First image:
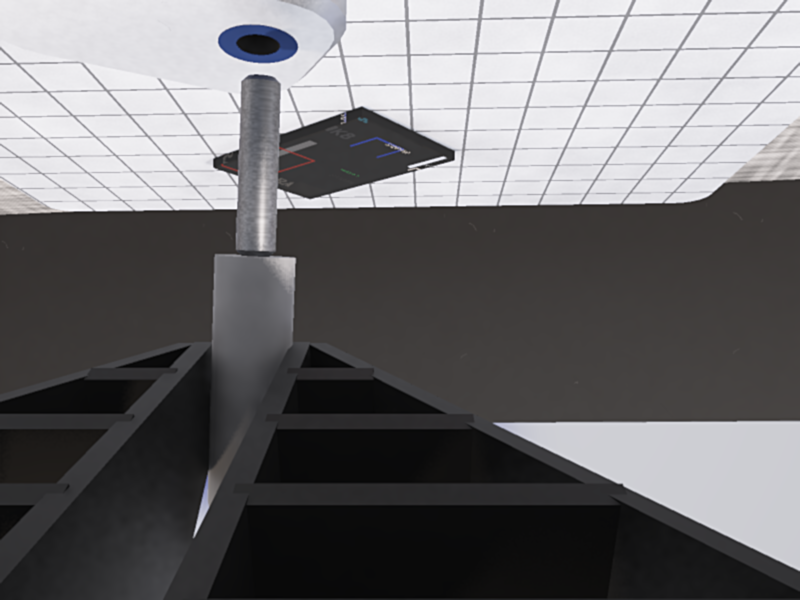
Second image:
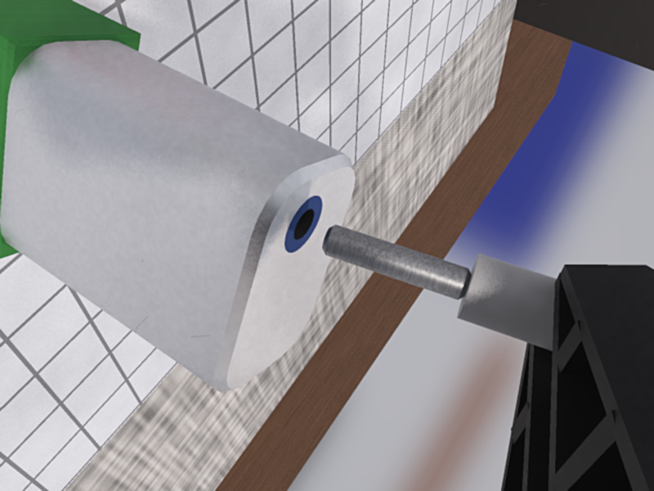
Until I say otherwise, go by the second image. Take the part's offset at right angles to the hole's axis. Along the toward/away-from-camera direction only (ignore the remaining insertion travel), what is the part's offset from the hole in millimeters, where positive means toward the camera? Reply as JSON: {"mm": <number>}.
{"mm": 1}

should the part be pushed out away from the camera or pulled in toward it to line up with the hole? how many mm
pushed out away from the camera, 1 mm

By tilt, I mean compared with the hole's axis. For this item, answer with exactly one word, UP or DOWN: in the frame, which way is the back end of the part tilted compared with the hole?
UP

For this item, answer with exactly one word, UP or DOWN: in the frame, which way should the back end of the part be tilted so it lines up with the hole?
DOWN

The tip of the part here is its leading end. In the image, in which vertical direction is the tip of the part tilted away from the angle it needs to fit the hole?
Down

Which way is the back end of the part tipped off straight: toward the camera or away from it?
The back end is tipped away from the camera.
